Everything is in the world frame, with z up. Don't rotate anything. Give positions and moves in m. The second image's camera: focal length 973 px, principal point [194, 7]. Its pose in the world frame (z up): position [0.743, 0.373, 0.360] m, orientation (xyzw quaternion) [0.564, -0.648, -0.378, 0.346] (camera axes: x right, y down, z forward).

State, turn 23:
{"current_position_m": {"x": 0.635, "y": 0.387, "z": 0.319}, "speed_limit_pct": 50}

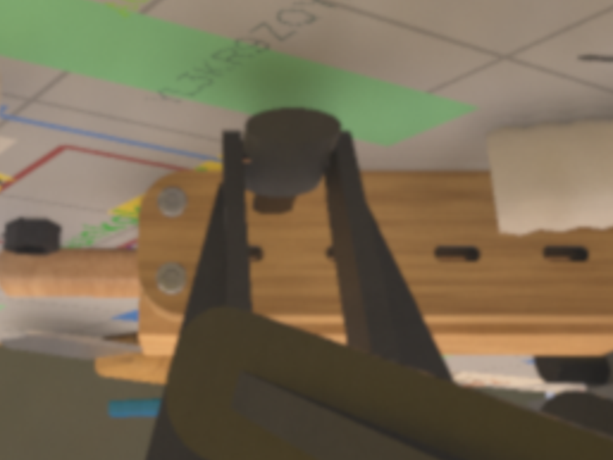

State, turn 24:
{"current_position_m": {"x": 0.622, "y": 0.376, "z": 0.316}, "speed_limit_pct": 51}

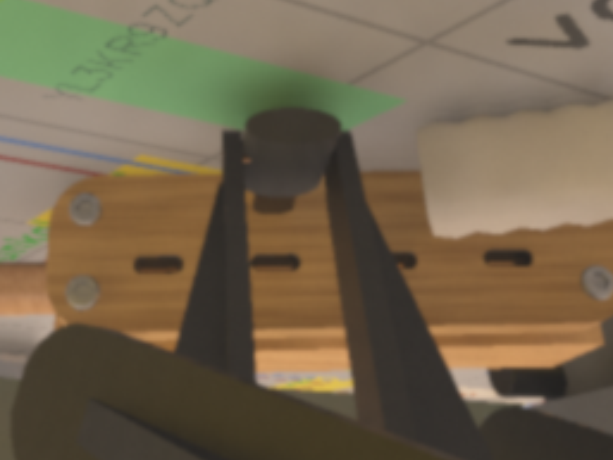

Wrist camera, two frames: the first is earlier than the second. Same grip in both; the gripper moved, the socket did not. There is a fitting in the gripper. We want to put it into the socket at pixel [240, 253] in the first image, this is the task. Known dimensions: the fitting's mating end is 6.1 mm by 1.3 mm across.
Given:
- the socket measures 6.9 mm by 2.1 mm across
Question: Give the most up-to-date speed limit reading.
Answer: 51%
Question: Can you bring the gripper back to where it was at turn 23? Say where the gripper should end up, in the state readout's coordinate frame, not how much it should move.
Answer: {"x": 0.635, "y": 0.387, "z": 0.319}
